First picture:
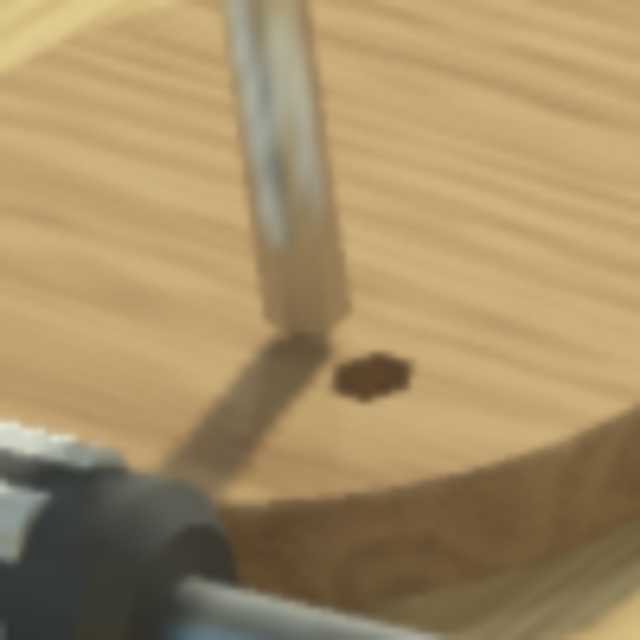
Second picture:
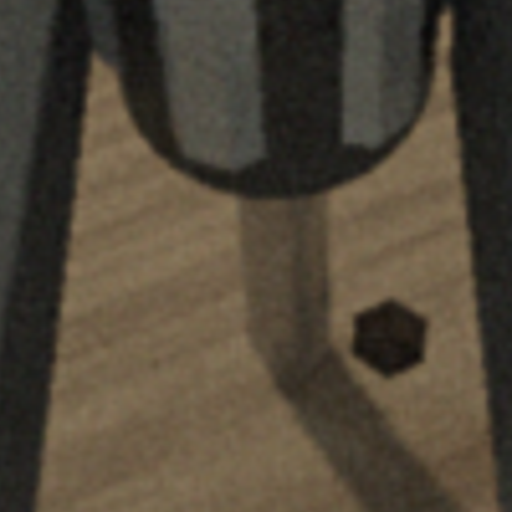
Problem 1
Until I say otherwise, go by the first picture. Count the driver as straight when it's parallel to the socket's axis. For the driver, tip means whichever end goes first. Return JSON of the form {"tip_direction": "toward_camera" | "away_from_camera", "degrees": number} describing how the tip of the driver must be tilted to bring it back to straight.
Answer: {"tip_direction": "away_from_camera", "degrees": 1.7}
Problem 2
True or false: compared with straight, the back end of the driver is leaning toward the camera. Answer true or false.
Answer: false
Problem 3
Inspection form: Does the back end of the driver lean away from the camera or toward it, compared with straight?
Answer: The back end leans 1.7° away from the camera.
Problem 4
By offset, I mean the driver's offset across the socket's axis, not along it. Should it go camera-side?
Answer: Yes.
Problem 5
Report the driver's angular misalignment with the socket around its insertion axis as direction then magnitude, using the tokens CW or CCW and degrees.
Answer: CW 21.0
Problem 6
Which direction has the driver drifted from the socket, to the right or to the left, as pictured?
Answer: It has drifted to the left.
